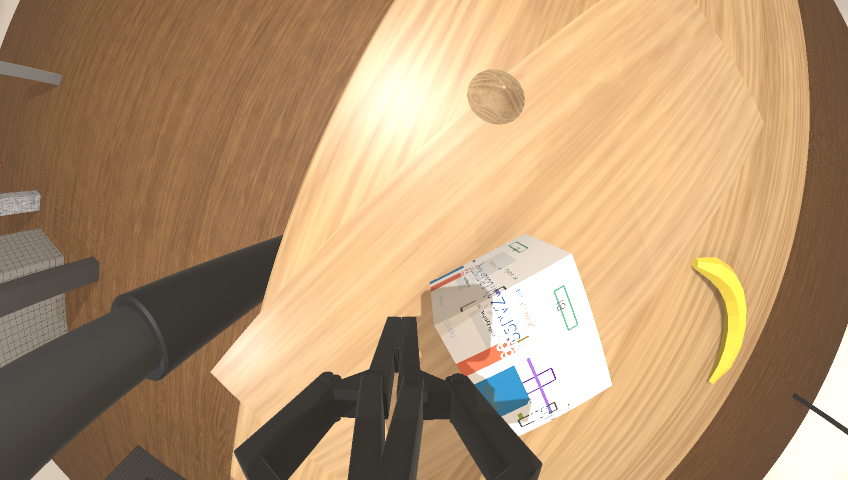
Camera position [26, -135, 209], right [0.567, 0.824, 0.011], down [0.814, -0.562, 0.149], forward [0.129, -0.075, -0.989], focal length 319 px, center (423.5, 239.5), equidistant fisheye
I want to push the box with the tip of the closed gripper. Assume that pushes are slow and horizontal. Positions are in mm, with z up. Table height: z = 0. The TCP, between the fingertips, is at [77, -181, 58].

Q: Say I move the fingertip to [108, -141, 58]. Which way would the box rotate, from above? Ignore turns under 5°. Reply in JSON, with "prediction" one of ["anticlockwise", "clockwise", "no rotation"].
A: {"prediction": "clockwise"}

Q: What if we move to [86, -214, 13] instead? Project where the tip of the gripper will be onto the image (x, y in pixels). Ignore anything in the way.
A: [374, 335]

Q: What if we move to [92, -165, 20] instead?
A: [439, 306]
